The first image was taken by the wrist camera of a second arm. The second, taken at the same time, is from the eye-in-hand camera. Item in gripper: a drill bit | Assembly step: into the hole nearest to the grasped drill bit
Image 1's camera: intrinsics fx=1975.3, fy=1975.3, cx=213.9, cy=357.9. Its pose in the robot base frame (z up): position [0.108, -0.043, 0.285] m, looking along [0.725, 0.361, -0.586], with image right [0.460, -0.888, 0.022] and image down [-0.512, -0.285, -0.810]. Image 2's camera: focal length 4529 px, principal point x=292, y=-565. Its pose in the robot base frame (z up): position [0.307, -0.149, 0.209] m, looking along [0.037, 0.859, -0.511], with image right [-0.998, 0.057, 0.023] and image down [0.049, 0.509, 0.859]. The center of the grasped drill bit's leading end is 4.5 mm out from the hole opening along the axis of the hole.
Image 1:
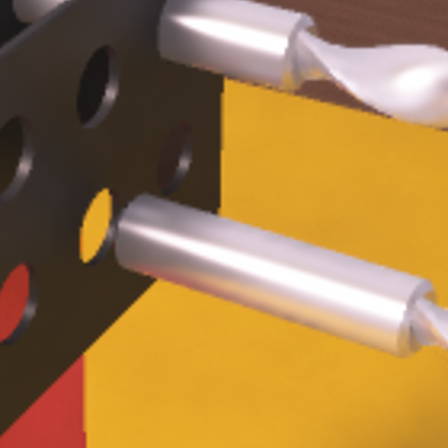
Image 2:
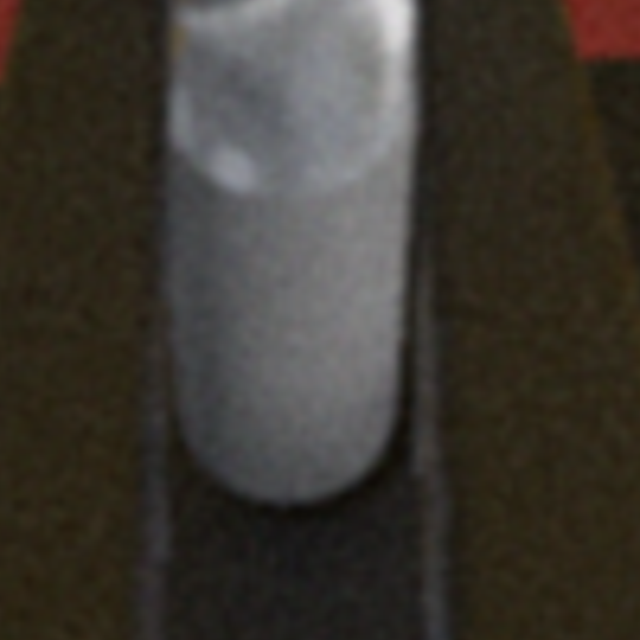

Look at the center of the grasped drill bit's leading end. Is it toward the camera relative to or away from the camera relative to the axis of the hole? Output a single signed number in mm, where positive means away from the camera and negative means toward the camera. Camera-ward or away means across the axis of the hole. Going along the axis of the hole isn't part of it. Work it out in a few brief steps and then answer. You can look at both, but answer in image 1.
Image 1: leading end at x=129, y=229, hole at x=100, y=227
Image 2: leading end at x=286, y=400, hole at x=304, y=415
Let g be the gap along the axis, d the offset away from image 1's camera, and s the offset downward in image 1
s ≈ -1.0 mm
In image 1 it looks 4.1 mm out along the axis: 0.9 g + 0.43 d = 4.1
In image 2 it looks -0.8 mm across the axis (right is positive): -0.72 d + 0.69 s = -0.8
Solving: g = 4.5 mm, d = 0.2 mm
So: 0.2
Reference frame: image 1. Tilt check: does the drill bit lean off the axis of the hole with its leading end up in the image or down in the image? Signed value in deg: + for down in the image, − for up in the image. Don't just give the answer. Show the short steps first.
Leading end at x=129, y=229
30 mm back along its center line: x=313, y=287
If it were straight, that would be at x=318, y=285
The difference has a component of 2.8 px down in the image
At about 7.24 px/mm, that's 2.8 / 7.24 = 0.4 mm
Its tail end leans asin(0.4 / 30) = 1° that way, so its leading end points up in the image
So: -1
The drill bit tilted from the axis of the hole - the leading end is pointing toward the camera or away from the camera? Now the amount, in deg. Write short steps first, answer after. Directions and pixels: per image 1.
Leading end at x=129, y=229
30 mm back along its center line: x=313, y=287
If it were straight, that would be at x=318, y=285
The difference has a component of 4.2 px toward the camera
At about 2.35 px/mm, that's 4.2 / 2.35 = 1.8 mm
Its tail end leans asin(1.8 / 30) = 3° that way, so its leading end points away from the camera
So: Away, 3°
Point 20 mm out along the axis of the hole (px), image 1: x=223, y=264
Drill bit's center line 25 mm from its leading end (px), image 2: x=285, y=236
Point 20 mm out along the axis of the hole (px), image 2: x=281, y=281
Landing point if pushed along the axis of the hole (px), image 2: x=291, y=428
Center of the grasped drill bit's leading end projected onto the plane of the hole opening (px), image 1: x=102, y=221
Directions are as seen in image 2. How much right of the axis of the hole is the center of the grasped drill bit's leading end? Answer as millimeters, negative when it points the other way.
-0.8
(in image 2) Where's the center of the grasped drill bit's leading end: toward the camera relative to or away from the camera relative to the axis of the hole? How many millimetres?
Toward, 0.6 mm
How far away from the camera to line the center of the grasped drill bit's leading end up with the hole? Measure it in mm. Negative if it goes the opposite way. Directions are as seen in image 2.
0.6
